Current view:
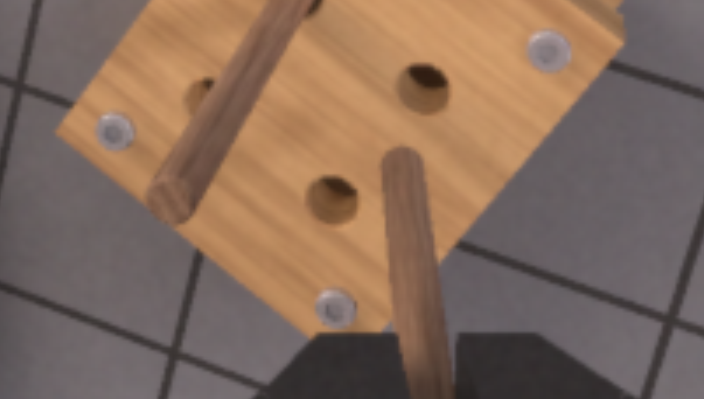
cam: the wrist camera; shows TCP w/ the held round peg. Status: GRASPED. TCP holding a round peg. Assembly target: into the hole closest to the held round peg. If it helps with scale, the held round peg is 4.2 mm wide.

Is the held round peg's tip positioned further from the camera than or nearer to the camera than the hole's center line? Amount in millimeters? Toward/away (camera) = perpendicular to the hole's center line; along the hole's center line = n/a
0 mm
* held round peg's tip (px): (402,164)
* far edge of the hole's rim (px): (415,115)
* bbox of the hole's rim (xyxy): [396, 65, 450, 116]
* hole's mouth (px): (423,91)
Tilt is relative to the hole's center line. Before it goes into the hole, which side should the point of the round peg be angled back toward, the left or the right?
It should be angled back toward the right.
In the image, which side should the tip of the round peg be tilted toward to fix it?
Right
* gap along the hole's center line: 16 mm
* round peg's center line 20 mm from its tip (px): (415,290)
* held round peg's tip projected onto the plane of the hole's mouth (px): (424,91)
